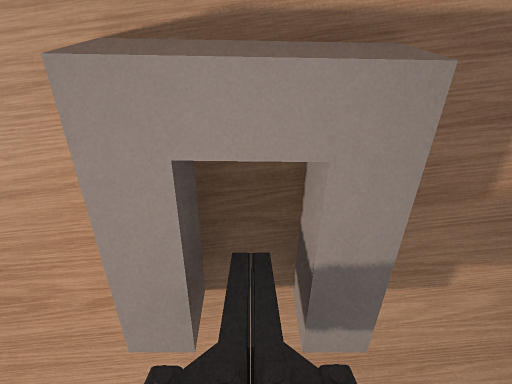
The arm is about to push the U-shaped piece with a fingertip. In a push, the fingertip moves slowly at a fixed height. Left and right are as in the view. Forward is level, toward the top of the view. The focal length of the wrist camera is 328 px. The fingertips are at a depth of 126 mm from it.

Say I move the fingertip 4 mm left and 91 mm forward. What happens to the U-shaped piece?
It slides along with almost no turn.
